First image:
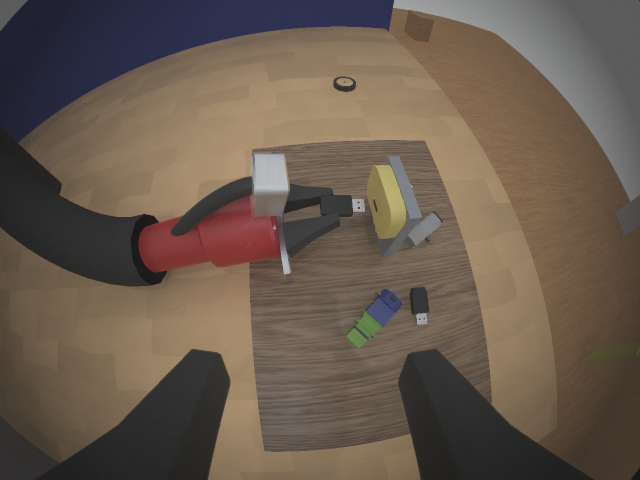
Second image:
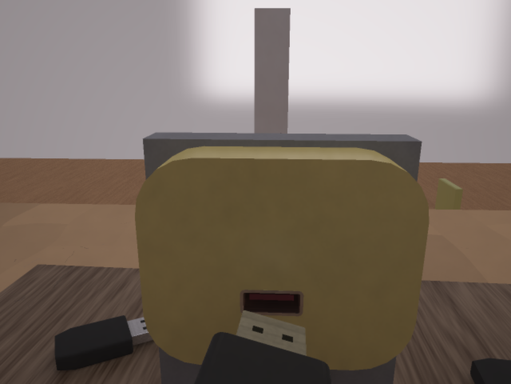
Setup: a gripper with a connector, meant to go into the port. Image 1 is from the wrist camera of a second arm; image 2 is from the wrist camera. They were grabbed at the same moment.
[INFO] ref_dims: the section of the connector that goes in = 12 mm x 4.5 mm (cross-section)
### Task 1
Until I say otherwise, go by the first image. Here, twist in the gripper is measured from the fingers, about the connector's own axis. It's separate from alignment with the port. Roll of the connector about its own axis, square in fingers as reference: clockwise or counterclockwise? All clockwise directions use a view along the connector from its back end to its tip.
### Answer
Clockwise

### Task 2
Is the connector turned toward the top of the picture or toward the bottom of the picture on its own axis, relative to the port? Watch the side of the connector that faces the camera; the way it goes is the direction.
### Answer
Down

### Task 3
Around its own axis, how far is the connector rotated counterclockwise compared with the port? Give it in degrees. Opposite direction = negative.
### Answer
-14

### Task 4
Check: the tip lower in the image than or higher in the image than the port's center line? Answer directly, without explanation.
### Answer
Higher

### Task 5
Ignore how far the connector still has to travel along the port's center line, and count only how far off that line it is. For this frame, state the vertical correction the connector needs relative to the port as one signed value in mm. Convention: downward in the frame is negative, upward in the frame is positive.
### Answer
-0.7 mm

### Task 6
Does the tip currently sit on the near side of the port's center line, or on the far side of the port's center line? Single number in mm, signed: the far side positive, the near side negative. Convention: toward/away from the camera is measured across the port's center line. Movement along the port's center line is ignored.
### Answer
-1.3

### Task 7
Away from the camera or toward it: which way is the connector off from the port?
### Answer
toward

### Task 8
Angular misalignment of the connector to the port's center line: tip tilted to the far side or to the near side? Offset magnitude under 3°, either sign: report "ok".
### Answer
Far side

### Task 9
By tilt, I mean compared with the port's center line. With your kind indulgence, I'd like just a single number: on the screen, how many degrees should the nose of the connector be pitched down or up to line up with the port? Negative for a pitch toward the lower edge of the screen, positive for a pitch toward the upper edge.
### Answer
+6°

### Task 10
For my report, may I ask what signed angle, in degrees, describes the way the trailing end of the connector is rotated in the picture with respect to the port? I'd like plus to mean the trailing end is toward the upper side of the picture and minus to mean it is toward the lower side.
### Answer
+6°
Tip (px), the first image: (363, 206)
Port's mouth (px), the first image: (375, 205)
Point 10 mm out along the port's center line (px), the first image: (365, 206)
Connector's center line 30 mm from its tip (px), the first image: (331, 206)
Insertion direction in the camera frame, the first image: [0.99, -0.13, 0.05]
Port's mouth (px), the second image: (271, 302)
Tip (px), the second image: (271, 328)
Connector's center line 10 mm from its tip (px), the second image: (267, 359)
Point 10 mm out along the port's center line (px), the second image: (271, 331)
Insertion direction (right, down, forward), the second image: [0.05, -0.28, 0.96]
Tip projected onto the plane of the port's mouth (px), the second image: (271, 296)
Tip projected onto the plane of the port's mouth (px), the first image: (375, 204)

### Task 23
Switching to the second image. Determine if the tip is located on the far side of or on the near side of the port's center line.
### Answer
Near side

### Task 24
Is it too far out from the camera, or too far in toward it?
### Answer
Too far in toward the camera, 1.5 mm.

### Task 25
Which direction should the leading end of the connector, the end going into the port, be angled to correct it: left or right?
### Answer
left
